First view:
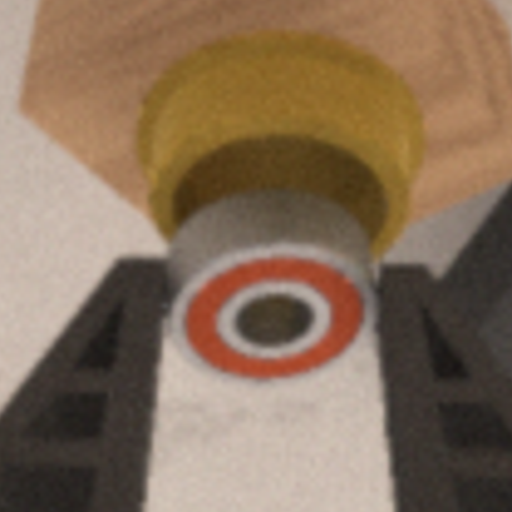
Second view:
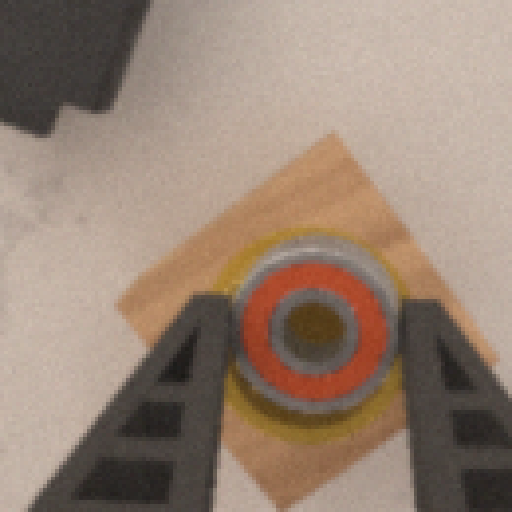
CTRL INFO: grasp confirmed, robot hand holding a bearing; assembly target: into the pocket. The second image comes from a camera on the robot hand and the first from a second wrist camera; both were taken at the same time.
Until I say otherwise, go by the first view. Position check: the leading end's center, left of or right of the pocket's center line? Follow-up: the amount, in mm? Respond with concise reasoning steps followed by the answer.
Leading end at [267, 265], pocket at [279, 210]
Gap along the axis ≈ 2.7 mm
Pushed straight in, it lands at [268, 245]
Its miss has a component of 11.3 px left
Scale that way ≈ 9.69 px/mm
Offset = 11.3 / 9.69 = 1.2 mm
Final answer: Left, 1.2 mm

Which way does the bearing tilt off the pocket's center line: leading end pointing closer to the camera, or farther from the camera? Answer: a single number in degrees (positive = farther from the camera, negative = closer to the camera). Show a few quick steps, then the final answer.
If it were straight, the bearing would be seen about 52° from end-on
It's seen about 46° from end-on
Its rear end leans 52 - 46 = 6° closer to the camera, so its leading end points farther from the camera
Final answer: 6

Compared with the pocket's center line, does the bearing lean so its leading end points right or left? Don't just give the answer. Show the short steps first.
Leading end at [267, 265]
10 mm back along its center line: [276, 339]
If it were straight, that would be at [266, 345]
The difference has a component of 10.0 px right
At about 10.13 px/mm, that's 10.0 / 10.13 = 1.0 mm
Its rear end leans asin(1.0 / 10) = 6° that way, so its leading end points left
Final answer: Left

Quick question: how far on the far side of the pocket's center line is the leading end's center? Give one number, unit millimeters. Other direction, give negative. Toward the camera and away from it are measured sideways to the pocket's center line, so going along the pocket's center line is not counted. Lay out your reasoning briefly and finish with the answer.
The first view: leading end at [267, 265], pocket at [279, 210]
The second view: leading end at [318, 314], pocket at [309, 350]
Let g be the gap along the axis, d the offset away from the first view's camera, and s the offset to the right in the first view
s ≈ -1.2 mm
In the first view it looks 5.7 mm out along the axis: 0.76 g + 0.65 d = 5.7
In the second view it looks -4.7 mm out along the axis: 0.25 g - 0.97 d - 0.03 s = -4.7
Solving: g = 2.7 mm, d = 5.6 mm
Final answer: 5.6
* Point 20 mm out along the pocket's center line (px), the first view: [278, 376]
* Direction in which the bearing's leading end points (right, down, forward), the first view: [-0.08, -0.68, 0.73]
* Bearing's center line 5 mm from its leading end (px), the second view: [315, 326]
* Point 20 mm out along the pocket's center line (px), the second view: [310, 393]
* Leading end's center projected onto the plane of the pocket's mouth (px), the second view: [318, 310]

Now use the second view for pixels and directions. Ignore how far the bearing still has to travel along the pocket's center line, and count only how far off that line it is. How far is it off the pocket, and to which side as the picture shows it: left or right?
1.2 mm to the right

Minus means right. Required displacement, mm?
1.2 mm

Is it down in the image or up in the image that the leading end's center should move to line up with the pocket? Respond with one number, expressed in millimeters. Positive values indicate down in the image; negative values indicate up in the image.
5.6

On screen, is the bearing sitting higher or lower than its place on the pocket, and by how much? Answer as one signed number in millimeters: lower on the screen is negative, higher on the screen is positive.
+5.6 mm
